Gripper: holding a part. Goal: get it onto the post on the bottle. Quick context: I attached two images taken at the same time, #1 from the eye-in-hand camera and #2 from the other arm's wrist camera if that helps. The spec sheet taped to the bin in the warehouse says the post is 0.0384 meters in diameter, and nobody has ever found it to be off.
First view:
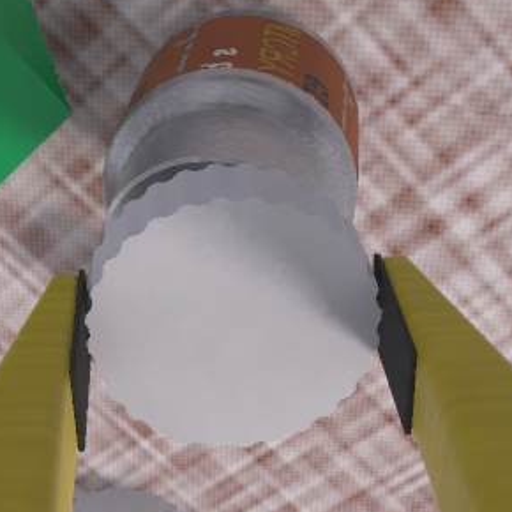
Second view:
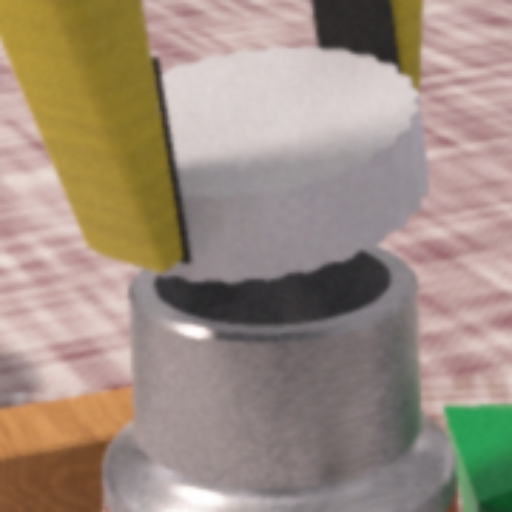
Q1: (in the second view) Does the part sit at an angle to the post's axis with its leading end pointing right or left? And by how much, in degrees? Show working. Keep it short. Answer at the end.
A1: Leading end at (262, 196)
10 mm back along its center line: (252, 126)
If it were straight, that would be at (260, 122)
The difference has a component of 8.1 px left
At about 7.78 px/mm, that's 8.1 / 7.78 = 1.0 mm
Its rear end leans asin(1.0 / 10) = 6° that way, so its leading end points right
=> 6° right
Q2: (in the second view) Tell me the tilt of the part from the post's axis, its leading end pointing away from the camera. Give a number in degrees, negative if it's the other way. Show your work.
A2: If it were straight, the part would be seen about 71° from end-on
It's seen about 63° from end-on
Its rear end leans 71 - 63 = 8° closer to the camera, so its leading end points farther from the camera
=> 8
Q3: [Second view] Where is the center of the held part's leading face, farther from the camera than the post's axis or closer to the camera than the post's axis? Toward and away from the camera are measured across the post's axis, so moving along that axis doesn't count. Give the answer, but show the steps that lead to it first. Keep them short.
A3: The second view: leading end at (262, 196), post at (272, 279)
The first view: leading end at (228, 291), post at (211, 262)
Let g be the gap along the axis, d the offset away from the second view's camera, and s the offset to the right in the second view
s ≈ -0.9 mm
In the second view it looks 10.4 mm out along the axis: 0.93 g + 0.36 d = 10.4
In the first view it looks 3.6 mm across the axis (right is positive): -0.59 d - 0.81 s = 3.6
Solving: g = 13.1 mm, d = -4.9 mm
=> Closer
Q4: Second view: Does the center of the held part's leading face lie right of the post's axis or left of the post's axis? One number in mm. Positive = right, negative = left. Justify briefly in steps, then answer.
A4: Leading end at (262, 196), post at (272, 279)
Gap along the axis ≈ 13.0 mm
Pushed straight on, it lands at (266, 293)
Its miss has a component of 6.9 px left
Scale that way ≈ 7.62 px/mm
Offset = 6.9 / 7.62 = 0.9 mm
=> -0.9
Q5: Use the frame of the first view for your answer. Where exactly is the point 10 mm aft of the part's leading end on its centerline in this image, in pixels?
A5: (232, 326)
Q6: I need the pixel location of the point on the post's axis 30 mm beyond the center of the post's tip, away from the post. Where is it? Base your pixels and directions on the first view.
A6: (186, 366)
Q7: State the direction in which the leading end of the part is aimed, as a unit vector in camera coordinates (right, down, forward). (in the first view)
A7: [-0.01, -0.51, 0.86]
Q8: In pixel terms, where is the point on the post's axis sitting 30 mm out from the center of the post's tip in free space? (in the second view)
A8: (265, 58)
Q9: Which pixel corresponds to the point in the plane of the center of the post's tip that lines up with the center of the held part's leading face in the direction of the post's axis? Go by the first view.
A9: (236, 250)
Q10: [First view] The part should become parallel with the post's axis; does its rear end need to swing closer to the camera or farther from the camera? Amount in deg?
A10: 3° farther
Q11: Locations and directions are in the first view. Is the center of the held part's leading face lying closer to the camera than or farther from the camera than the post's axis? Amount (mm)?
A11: 3.4 mm closer
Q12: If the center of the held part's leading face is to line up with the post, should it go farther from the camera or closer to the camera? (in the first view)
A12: Farther
